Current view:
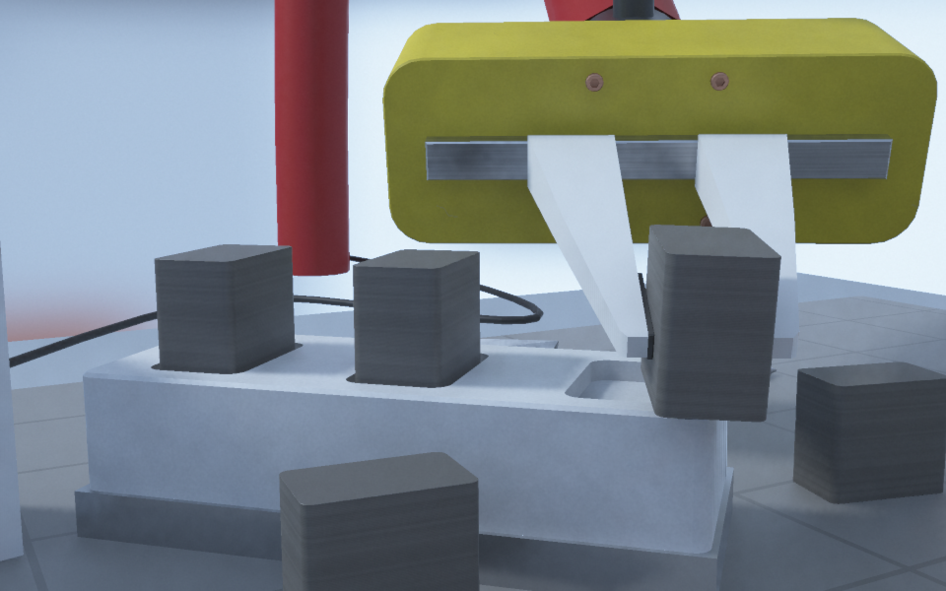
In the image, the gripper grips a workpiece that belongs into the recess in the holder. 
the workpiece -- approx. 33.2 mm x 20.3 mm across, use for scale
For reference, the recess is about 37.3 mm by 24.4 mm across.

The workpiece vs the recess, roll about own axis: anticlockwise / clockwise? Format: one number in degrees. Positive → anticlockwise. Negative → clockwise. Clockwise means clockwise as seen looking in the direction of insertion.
+13.0

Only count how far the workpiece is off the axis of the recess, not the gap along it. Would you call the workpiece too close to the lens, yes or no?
Yes

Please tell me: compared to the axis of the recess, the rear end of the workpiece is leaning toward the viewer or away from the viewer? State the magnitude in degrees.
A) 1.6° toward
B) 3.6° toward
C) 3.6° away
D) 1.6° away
B

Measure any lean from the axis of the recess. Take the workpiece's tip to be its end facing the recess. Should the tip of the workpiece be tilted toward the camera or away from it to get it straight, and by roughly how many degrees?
Toward the camera, 3.6°

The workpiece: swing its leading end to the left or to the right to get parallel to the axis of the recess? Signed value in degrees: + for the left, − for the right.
-2.6

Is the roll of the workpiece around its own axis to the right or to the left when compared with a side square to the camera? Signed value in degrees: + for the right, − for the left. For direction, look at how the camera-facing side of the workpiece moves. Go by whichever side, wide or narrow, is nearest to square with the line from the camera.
+9.3

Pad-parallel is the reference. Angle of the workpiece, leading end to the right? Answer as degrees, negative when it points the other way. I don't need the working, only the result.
-2.1
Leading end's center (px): [699, 391]
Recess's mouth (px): [633, 379]
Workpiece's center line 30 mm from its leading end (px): [710, 241]
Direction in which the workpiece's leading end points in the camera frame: [-0.03, 0.97, 0.22]
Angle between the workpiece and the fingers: 76.9°
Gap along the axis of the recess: 3 mm
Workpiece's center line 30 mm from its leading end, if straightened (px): [703, 239]
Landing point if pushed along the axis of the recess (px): [698, 408]
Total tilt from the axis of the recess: 4.4°
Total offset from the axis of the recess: 26 mm
